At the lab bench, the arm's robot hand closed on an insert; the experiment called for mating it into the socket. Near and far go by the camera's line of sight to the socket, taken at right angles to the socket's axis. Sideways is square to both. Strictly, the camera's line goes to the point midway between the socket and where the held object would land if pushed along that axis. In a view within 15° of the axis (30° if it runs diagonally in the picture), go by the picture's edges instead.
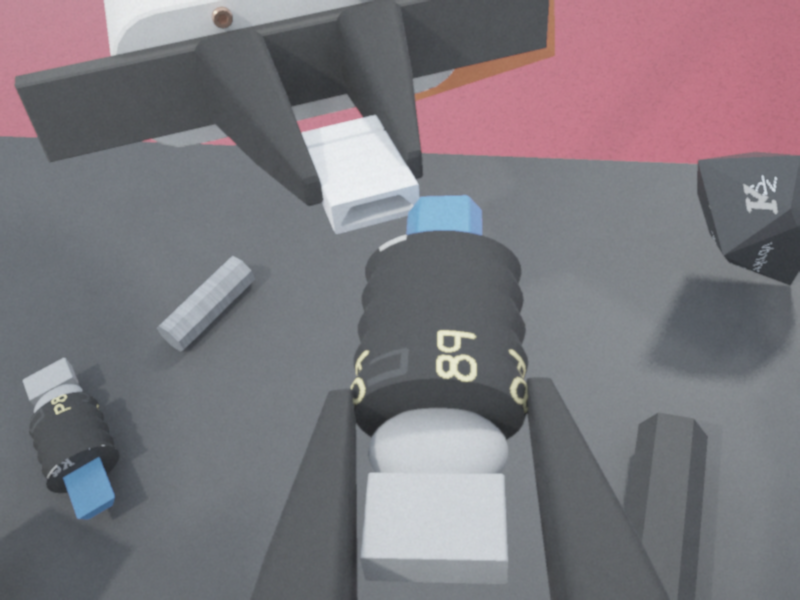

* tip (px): [444, 203]

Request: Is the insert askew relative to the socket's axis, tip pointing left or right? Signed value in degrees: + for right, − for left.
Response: +21
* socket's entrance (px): [376, 209]
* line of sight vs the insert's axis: 39°
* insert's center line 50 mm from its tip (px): [438, 409]
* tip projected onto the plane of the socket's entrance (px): [439, 196]
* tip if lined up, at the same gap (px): [380, 216]
